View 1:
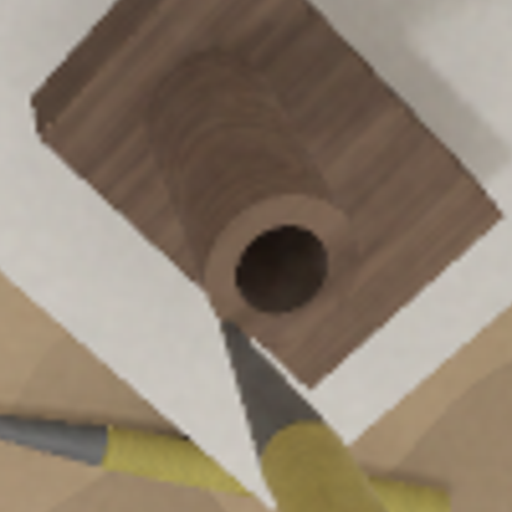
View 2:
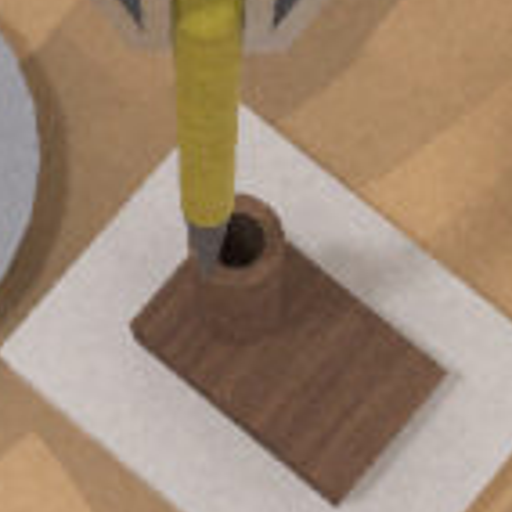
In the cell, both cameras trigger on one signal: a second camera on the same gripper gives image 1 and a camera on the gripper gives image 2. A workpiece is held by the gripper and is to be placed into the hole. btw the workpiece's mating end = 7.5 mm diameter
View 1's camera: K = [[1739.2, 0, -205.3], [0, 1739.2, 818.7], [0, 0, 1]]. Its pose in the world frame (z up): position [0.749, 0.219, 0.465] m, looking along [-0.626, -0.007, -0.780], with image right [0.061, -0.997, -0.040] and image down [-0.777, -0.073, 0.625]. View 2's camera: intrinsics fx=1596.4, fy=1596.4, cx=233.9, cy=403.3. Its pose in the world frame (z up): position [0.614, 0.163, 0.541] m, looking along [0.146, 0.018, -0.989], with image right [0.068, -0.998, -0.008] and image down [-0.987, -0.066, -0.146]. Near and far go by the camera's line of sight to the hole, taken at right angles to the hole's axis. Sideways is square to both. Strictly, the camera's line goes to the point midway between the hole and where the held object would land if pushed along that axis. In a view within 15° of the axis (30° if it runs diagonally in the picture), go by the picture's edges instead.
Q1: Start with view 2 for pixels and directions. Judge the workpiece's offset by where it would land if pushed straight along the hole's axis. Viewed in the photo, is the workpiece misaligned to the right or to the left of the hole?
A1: Left

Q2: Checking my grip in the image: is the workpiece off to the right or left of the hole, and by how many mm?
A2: Left, 5 mm

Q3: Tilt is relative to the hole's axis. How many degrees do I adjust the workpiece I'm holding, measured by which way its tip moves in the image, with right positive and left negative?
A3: 2°

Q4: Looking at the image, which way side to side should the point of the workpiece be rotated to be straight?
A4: Right

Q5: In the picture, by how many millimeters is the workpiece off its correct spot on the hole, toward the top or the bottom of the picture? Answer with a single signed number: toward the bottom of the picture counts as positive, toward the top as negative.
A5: +6 mm

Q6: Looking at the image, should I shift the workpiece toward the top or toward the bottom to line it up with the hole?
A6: Shift it toward the top of the image.

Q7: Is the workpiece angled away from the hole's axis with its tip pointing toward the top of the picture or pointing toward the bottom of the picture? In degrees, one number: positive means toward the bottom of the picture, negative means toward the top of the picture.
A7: 4

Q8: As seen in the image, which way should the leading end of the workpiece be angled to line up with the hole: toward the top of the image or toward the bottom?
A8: top

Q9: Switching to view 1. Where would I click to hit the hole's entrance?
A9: [281, 270]

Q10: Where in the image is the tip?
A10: [227, 326]

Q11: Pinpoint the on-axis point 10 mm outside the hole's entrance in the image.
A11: [299, 307]

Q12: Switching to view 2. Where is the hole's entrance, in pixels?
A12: [236, 240]

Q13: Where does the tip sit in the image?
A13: [206, 276]

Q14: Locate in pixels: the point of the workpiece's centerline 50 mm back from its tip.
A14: [207, 169]

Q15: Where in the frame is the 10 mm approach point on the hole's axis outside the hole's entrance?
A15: [235, 224]

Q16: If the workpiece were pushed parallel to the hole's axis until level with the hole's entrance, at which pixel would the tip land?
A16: [206, 276]

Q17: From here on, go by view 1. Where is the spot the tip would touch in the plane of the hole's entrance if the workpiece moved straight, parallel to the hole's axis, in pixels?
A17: [227, 325]

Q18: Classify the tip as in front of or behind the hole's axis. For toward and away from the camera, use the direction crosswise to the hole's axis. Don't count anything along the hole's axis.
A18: behind
